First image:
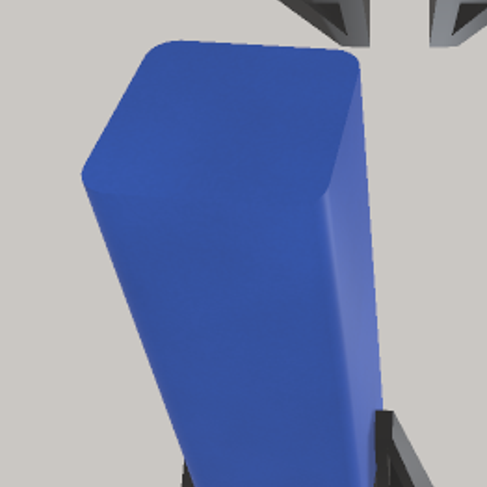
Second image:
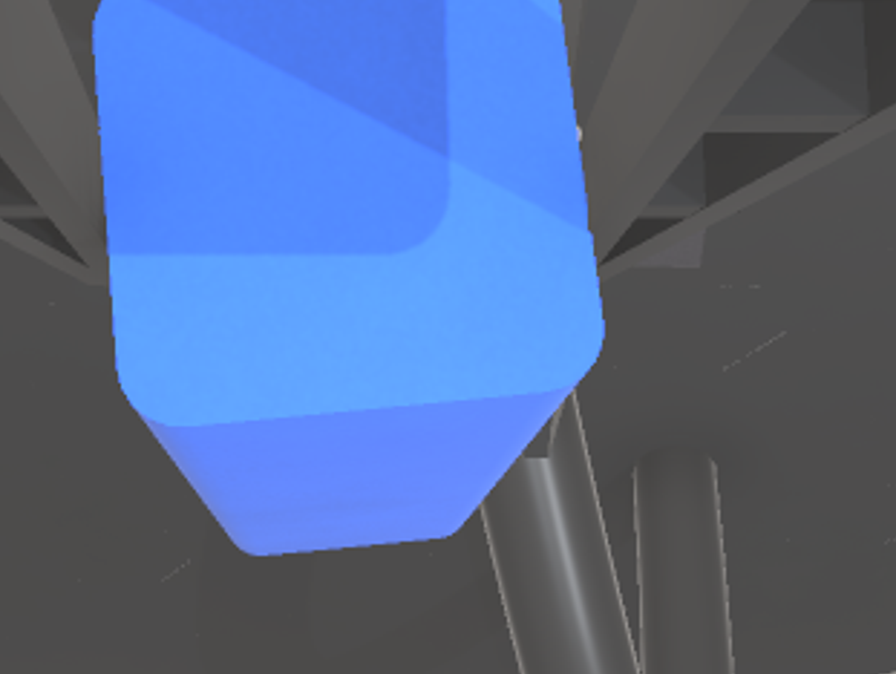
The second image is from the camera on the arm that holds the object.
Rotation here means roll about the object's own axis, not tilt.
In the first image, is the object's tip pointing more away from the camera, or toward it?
toward
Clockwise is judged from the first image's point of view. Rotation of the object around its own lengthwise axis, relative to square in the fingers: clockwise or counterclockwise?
clockwise
